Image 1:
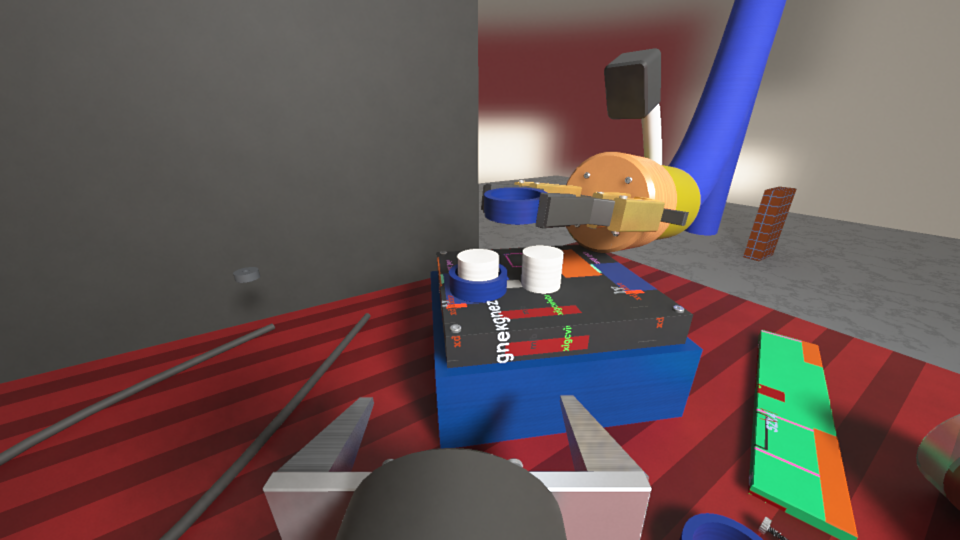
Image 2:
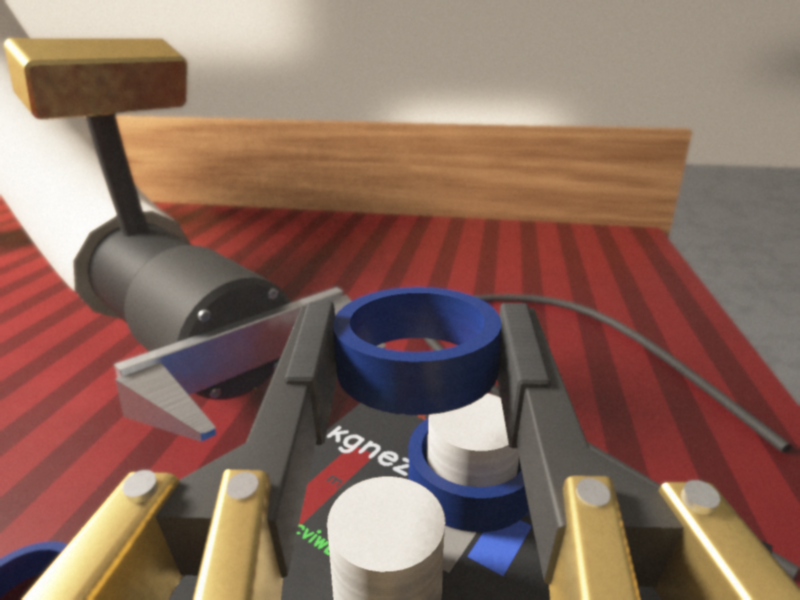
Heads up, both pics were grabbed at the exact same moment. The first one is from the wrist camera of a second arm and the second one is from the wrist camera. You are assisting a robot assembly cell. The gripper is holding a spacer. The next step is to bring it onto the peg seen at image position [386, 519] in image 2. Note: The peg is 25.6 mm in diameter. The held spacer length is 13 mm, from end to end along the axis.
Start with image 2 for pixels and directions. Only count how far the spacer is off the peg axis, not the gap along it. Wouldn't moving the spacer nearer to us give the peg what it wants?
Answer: Yes
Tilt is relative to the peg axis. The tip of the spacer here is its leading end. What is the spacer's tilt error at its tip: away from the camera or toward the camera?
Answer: The tip is off by 2° toward the camera.
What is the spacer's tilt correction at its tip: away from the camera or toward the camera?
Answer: The tip needs 2° away from the camera.
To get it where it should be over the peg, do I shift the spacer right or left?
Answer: left
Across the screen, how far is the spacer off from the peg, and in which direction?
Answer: 7.1 mm to the right
